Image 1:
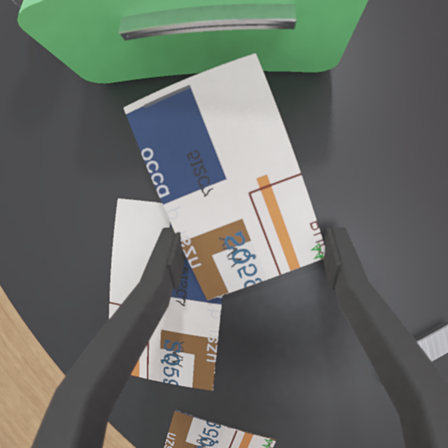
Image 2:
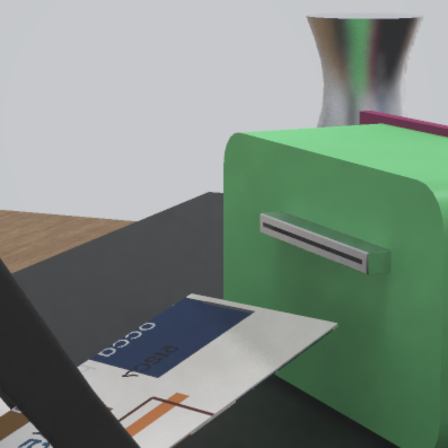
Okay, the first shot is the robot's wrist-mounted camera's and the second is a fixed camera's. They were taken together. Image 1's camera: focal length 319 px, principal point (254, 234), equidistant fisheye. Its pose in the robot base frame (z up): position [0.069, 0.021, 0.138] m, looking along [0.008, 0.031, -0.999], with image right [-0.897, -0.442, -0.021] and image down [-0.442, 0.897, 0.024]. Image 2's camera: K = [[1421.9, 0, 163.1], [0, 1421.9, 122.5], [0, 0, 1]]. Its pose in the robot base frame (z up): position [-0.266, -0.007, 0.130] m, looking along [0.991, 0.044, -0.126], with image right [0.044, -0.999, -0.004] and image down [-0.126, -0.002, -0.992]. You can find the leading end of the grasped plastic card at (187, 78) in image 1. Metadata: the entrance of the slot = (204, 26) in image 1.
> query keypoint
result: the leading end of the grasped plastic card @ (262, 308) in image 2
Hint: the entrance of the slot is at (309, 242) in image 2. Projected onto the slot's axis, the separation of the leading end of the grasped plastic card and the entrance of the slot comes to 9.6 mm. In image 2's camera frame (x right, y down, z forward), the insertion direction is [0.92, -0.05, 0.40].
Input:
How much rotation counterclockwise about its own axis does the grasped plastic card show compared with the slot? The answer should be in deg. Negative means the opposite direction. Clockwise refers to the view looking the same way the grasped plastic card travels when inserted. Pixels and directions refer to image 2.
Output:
-1

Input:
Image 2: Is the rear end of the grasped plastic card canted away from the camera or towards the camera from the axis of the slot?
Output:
towards

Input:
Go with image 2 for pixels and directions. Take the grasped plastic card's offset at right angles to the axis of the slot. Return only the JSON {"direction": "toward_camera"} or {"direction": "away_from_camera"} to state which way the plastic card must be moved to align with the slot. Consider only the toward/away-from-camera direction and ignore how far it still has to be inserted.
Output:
{"direction": "toward_camera"}

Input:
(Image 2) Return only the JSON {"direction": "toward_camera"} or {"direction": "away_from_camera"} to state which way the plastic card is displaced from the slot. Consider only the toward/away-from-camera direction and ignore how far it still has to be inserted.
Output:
{"direction": "away_from_camera"}

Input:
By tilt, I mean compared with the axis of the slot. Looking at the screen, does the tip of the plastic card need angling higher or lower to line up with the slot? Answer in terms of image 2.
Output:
Lower

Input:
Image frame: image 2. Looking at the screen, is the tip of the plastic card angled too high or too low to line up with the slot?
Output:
Too high

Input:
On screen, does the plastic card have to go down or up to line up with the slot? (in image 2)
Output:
Up
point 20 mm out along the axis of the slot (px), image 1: (201, 78)
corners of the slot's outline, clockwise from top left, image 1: (129, 35), (285, 24), (285, 26), (130, 36)
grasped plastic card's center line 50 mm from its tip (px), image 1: (235, 199)
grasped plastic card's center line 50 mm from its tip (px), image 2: (136, 395)
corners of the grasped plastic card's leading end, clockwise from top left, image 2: (195, 293), (334, 322), (334, 325), (196, 296)
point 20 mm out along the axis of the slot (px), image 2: (243, 248)
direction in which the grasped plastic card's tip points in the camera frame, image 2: [0.68, -0.36, 0.64]
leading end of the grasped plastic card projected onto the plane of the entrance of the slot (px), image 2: (292, 305)
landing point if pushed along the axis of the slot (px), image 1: (189, 57)

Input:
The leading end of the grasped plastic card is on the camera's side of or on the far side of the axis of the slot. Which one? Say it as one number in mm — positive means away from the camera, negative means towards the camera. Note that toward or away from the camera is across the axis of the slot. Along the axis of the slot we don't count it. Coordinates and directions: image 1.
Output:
21.2

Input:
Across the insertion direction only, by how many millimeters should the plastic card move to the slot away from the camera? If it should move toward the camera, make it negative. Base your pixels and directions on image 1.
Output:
-21.2 mm
